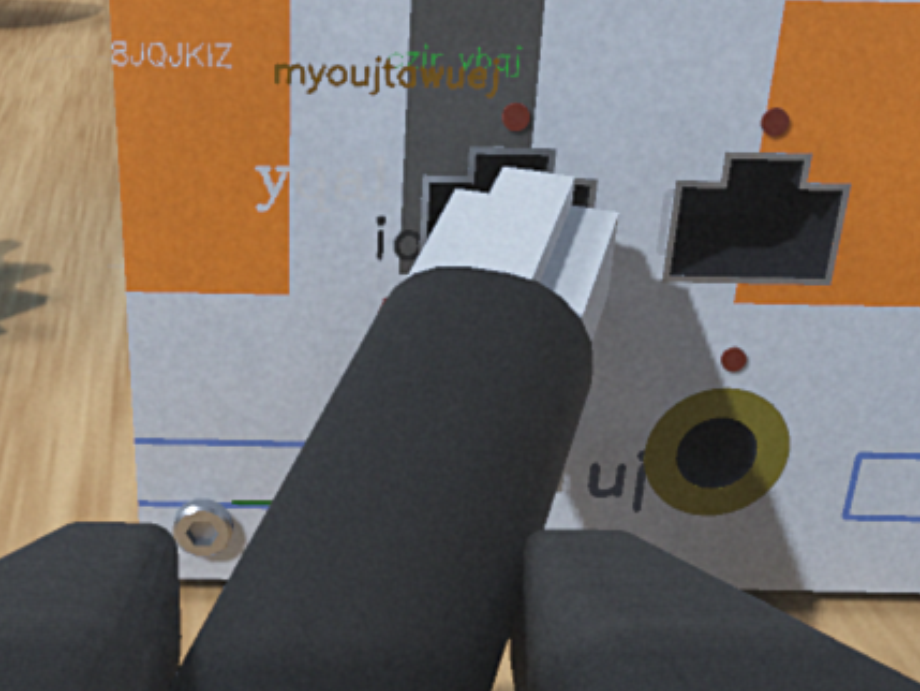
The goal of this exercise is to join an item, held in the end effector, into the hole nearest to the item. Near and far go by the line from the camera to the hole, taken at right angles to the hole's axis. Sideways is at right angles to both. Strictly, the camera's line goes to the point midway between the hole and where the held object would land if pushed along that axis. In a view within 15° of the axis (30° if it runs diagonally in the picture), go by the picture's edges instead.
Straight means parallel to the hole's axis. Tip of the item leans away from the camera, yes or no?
No
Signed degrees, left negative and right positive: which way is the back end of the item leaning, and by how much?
-20°
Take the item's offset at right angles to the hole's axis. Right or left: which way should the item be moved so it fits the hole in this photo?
left
